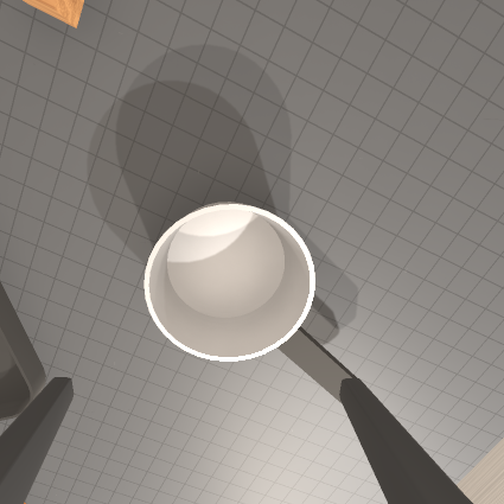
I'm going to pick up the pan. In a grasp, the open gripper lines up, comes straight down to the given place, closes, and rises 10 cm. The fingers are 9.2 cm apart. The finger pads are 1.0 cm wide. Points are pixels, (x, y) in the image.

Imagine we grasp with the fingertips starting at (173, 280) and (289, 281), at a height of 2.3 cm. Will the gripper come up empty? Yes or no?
Yes
